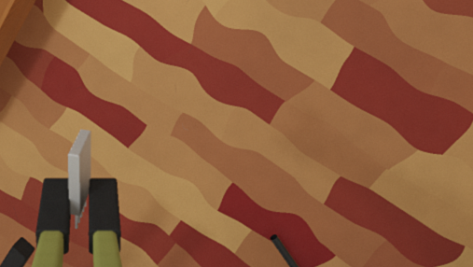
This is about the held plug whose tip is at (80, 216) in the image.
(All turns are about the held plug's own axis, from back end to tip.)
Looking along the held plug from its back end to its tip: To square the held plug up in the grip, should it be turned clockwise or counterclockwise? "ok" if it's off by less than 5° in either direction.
counterclockwise
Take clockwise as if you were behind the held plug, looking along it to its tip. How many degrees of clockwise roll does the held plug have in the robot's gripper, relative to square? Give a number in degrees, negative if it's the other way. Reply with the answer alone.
15
